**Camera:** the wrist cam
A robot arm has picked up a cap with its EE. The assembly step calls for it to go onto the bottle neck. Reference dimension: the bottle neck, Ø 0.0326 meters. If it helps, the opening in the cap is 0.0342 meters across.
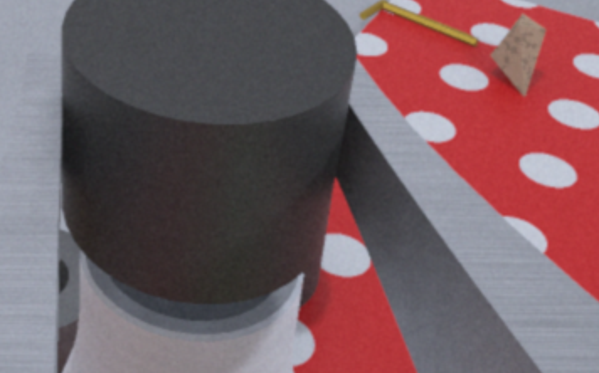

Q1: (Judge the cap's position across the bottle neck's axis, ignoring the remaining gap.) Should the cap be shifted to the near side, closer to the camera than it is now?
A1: Yes
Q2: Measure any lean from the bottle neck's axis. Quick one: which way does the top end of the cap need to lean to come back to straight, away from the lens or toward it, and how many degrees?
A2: Away from the lens, 2.4°
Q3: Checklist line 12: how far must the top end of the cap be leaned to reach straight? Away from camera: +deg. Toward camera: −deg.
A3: 2.4°
